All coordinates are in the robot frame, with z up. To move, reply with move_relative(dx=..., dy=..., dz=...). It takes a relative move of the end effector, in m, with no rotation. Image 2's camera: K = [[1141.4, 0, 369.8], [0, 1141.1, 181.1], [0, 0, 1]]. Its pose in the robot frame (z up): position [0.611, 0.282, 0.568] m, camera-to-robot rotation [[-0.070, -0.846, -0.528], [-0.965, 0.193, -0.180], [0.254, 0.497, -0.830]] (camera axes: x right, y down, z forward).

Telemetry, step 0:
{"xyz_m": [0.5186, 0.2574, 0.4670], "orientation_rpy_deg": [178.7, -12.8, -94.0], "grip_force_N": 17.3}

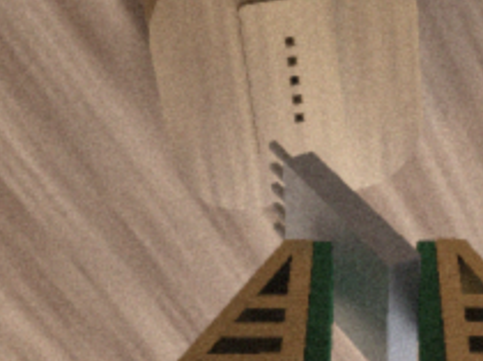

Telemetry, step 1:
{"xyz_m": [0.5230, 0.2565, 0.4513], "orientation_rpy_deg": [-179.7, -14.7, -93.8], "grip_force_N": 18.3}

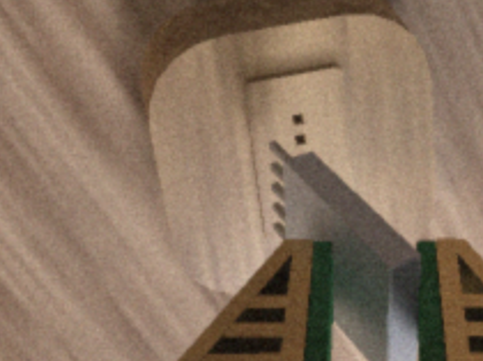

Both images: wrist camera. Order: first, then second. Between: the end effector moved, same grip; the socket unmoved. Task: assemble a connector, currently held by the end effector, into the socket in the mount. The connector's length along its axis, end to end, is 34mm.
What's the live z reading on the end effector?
0.4513
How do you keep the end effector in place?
move_relative(dx=0.0000, dy=0.0000, dz=0.0000)
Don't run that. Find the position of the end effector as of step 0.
[0.5186, 0.2574, 0.4670]
